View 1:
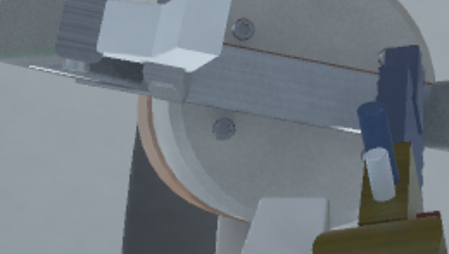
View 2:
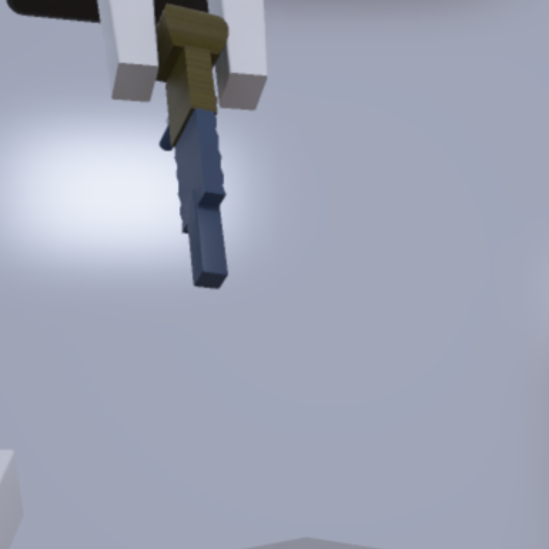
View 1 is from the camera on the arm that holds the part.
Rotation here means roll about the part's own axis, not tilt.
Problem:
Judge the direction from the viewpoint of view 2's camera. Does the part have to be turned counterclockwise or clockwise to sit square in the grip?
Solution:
Counterclockwise
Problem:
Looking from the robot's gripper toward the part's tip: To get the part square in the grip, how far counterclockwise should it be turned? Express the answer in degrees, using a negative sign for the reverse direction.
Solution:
-9
